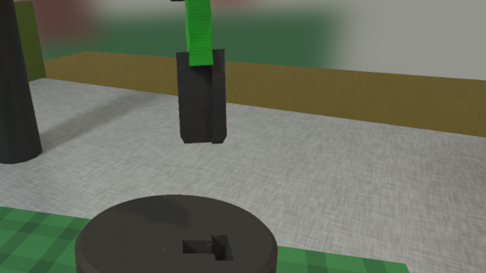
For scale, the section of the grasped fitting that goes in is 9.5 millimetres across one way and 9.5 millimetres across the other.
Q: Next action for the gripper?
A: Tilt the grasped fitting's rear end 4° to the right and 4° nearer to the camera, pivoting on its tip. Shift the grasped fitting 1.6 mm to the right and 3.2 mm nearer to the camera. Then slide it straight in.
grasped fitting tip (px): x=202, y=141
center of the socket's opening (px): x=206, y=246
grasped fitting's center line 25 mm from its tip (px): x=197, y=23
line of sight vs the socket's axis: 59°
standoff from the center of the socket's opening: 23.8 mm
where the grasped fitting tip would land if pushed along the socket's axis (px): x=199, y=239
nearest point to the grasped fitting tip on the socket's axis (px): x=209, y=145
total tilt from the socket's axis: 5°
